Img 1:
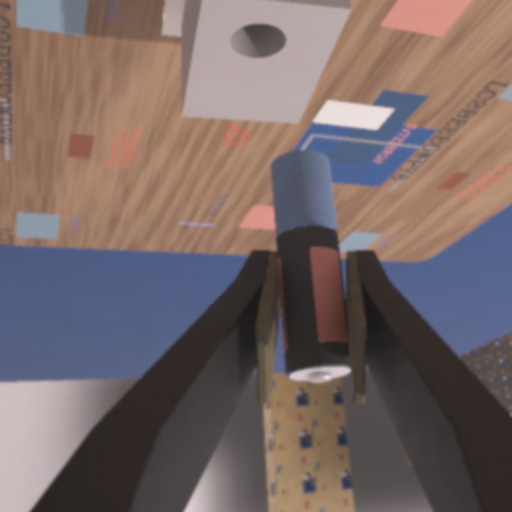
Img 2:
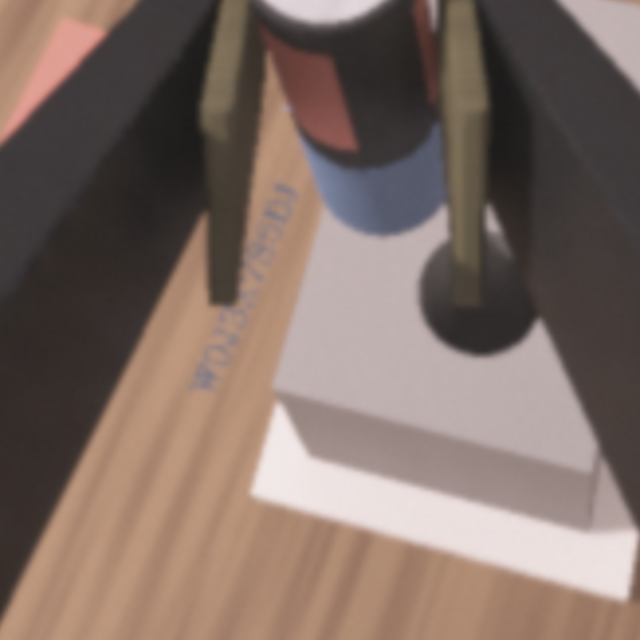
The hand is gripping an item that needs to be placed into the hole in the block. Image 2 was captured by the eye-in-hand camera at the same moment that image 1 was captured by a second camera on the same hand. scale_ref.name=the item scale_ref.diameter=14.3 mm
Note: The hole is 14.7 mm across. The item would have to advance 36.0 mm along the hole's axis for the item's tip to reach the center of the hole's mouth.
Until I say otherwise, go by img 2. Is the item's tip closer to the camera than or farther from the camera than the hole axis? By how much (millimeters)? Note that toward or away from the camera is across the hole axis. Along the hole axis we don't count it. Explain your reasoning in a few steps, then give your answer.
Img 2: tip at [385, 167], hole at [480, 292]
Img 1: tip at [299, 163], hole at [258, 41]
Let g be the gap along the axis, d the offset away from img 2's camera, and s the offset to the right in img 2
s ≈ -7.7 mm
In img 2 it looks 13.0 mm out along the axis: 0.29 g + 0.96 d + 0.06 s = 13.0
In img 1 it looks 29.5 mm out along the axis: 0.79 g + 0.6 d + 0.12 s = 29.5
Solving: g = 36.2 mm, d = 3.1 mm
Answer: farther, 3.1 mm

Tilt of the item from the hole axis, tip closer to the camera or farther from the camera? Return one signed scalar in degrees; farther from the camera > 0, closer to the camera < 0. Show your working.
If it were straight, the item would be seen about 21° from end-on
It's seen about 20° from end-on
Its rear end leans 21 - 20 = 1° closer to the camera, so its tip points farther from the camera
Answer: 1

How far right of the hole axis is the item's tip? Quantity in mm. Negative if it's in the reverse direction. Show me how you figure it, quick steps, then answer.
Tip at [385, 167], hole at [480, 292]
Gap along the axis ≈ 36.0 mm
Pushed straight in, it lands at [411, 277]
Its miss has a component of 65.5 px left
Scale that way ≈ 8.55 px/mm
Offset = 65.5 / 8.55 = 7.7 mm
Answer: -7.7

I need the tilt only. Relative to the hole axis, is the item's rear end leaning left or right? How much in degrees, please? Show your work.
Tip at [385, 167]
30 mm back along its center line: [354, 48]
If it were straight, that would be at [356, 43]
The difference has a component of 2.7 px left
At about 11.5 px/mm, that's 2.7 / 11.5 = 0.2 mm
Its rear end leans asin(0.2 / 30) = 0° that way
Answer: 0 degrees

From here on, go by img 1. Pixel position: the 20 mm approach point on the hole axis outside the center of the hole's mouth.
[262, 105]

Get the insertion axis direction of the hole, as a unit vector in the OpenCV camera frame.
[-0.09, -0.89, 0.45]

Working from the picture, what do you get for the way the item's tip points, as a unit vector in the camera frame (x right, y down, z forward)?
[-0.10, -0.88, 0.46]

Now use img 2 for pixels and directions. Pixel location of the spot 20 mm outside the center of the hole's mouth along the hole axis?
[472, 235]

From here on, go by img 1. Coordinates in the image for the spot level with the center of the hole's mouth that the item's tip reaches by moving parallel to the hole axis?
[289, 43]
